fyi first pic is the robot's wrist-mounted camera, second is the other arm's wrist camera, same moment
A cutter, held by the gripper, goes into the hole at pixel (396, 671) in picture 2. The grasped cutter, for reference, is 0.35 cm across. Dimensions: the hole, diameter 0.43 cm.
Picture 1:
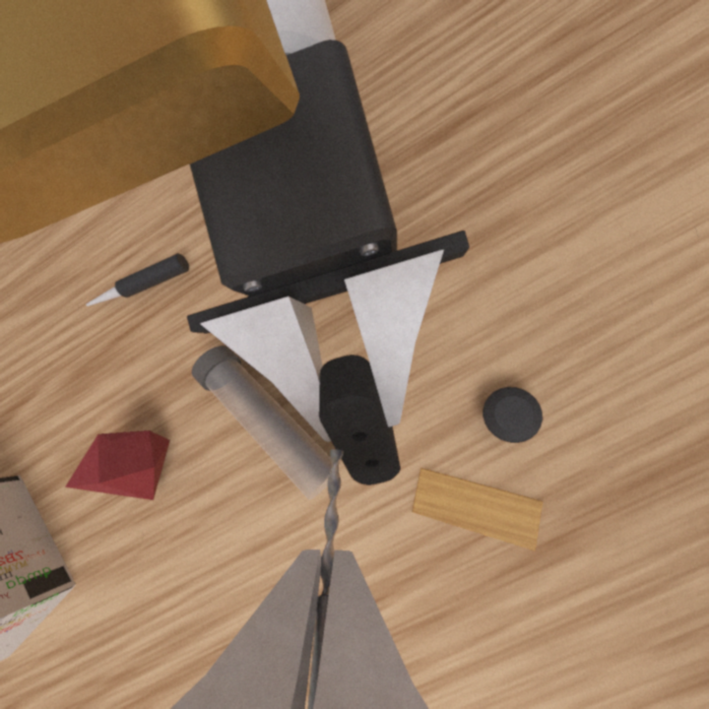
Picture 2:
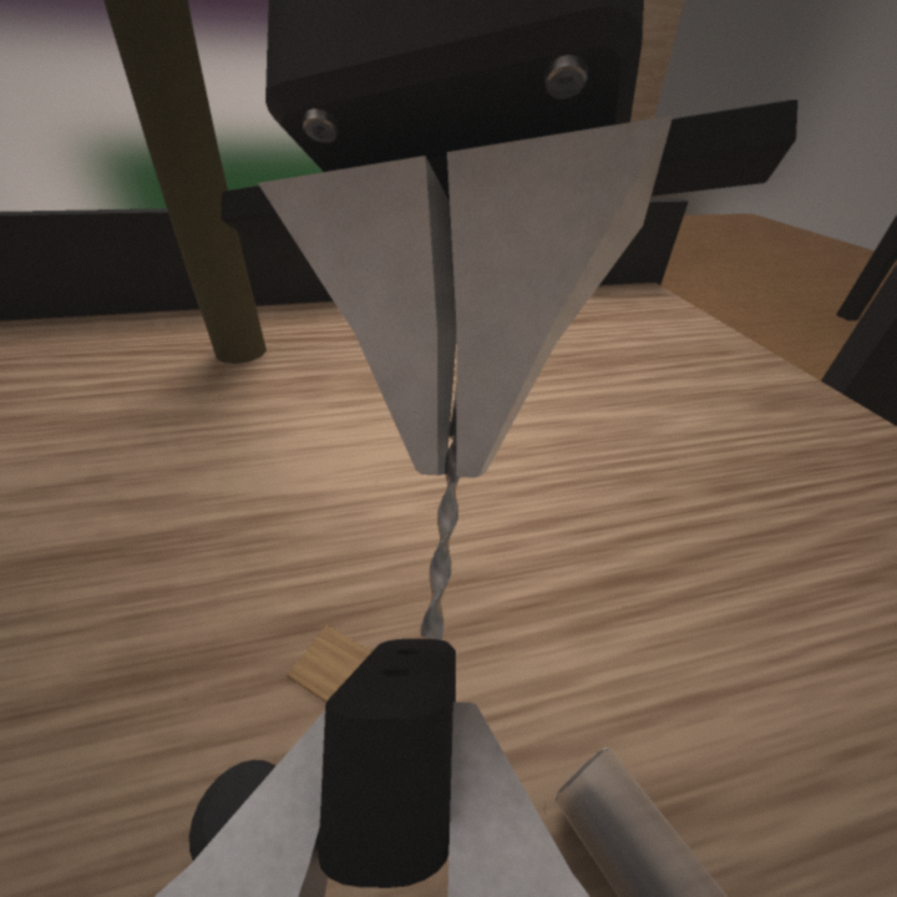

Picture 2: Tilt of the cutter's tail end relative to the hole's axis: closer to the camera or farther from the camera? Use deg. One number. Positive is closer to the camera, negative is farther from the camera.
-6
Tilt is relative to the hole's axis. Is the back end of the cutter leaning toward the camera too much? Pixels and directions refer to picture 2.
No
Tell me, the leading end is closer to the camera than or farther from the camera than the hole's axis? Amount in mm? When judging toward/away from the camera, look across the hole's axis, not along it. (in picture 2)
4.6 mm closer
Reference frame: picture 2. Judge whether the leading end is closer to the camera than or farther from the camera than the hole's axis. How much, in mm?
4.6 mm closer
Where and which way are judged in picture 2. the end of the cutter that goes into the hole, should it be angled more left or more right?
right
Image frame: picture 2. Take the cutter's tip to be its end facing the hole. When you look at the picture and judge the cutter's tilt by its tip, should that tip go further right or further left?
The tip should go further right.
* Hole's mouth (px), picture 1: (359, 437)
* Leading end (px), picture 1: (336, 451)
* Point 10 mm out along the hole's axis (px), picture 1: (362, 468)
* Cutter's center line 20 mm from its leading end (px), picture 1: (330, 531)
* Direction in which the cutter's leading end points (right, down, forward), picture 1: [0.03, -0.73, 0.68]
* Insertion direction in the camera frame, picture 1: [-0.07, -0.62, 0.78]
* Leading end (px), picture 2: (431, 637)
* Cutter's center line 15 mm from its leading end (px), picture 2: (444, 537)
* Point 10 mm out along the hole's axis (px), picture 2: (397, 604)
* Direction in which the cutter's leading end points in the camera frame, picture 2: [-0.13, 0.94, -0.32]
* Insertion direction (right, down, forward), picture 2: [0.01, 0.98, -0.22]
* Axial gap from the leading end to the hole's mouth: 5.7 mm
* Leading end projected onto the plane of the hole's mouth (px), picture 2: (431, 679)
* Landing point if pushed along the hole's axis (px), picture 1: (336, 433)
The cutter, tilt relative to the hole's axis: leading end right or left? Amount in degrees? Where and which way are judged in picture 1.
6° right
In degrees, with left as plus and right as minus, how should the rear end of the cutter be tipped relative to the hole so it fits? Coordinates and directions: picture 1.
-6°
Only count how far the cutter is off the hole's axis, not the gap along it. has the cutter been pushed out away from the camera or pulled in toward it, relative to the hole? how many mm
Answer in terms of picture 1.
pulled in toward the camera, 2.3 mm
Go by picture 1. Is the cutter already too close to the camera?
Yes
